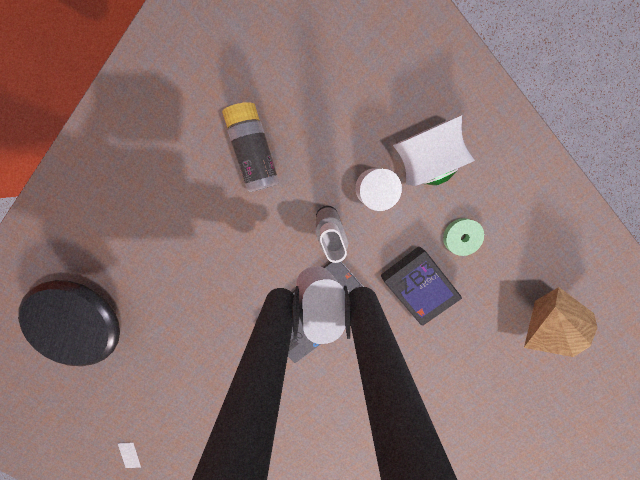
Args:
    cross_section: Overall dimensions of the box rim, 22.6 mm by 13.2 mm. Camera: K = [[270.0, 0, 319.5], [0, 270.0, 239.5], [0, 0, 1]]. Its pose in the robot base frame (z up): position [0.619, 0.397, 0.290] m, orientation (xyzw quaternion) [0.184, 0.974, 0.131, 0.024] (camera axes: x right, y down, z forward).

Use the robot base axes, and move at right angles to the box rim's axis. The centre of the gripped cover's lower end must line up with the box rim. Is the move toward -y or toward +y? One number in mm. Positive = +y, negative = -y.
-3.0
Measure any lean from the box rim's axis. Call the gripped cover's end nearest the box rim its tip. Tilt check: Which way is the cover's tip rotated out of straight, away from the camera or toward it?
The tip is rotated 5° away from the camera.
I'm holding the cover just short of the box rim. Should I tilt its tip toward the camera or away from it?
Toward the camera.
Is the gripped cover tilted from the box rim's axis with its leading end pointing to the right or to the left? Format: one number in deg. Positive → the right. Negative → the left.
-12
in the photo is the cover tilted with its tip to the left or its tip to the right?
left
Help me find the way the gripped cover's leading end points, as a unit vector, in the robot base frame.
[0.23, 0.02, -0.97]
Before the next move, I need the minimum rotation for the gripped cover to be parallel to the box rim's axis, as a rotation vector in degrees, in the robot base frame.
[-1, 13, 0]
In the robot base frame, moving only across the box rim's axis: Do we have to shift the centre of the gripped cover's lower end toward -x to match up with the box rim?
Yes
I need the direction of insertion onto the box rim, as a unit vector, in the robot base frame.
[0.00, 0.00, -1.00]
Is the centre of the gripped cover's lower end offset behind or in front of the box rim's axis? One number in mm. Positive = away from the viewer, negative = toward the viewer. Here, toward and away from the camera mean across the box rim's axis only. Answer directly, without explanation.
6.8
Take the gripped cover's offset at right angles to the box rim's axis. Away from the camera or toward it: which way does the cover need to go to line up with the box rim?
toward
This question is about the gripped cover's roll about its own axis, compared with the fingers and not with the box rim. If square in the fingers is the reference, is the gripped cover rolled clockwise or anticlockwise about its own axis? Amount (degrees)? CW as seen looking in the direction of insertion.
Anticlockwise, 1°
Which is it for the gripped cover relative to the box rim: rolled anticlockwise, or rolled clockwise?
Clockwise
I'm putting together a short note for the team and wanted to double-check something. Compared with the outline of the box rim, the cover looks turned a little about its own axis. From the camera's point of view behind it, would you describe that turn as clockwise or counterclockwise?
Clockwise
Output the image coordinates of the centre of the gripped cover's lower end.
(315, 294)
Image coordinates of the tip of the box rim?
(333, 246)
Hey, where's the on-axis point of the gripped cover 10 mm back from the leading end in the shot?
(319, 302)
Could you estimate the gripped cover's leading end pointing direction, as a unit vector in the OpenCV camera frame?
[-0.21, -0.16, 0.97]
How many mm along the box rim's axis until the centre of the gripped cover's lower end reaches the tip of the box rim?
51.6 mm
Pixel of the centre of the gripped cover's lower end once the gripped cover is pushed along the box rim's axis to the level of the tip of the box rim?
(316, 257)
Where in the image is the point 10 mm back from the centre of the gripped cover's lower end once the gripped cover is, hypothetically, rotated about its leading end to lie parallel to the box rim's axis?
(314, 305)
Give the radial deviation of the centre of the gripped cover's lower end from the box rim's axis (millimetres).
13.3 mm
